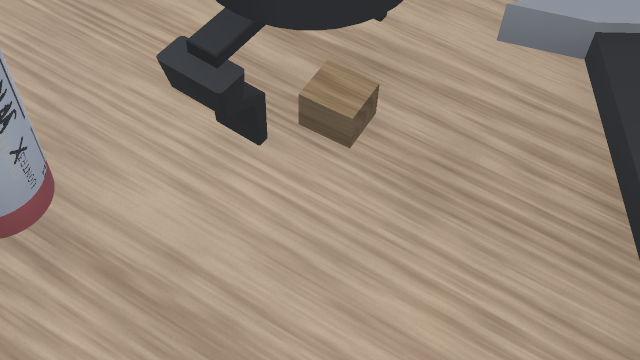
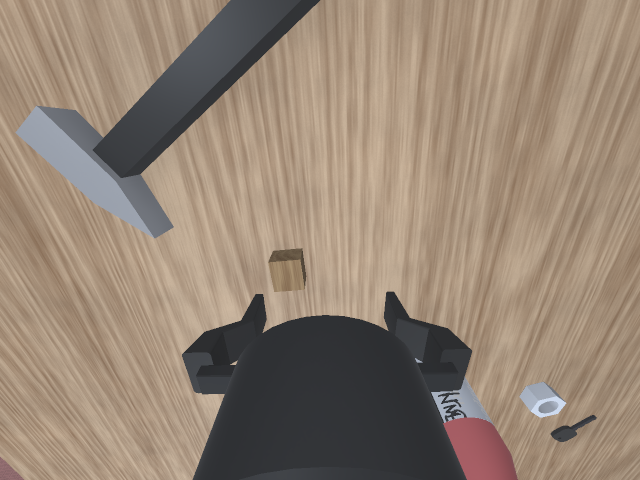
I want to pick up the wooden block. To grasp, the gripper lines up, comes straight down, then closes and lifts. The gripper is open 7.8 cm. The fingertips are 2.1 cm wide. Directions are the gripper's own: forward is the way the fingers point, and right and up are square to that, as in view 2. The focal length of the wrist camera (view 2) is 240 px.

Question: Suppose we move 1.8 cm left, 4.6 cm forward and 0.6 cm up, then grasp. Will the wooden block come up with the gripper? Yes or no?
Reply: Yes
